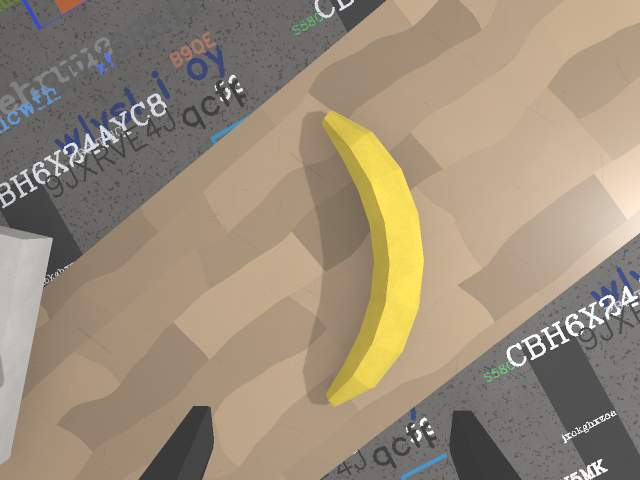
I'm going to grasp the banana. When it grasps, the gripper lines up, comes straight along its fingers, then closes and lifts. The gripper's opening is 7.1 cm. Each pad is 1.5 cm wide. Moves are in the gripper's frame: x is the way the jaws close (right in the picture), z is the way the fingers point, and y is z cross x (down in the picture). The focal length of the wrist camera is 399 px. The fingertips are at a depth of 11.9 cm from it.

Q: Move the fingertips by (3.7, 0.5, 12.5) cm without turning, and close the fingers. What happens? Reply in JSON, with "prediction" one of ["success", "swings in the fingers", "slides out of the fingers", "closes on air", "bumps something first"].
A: {"prediction": "success"}
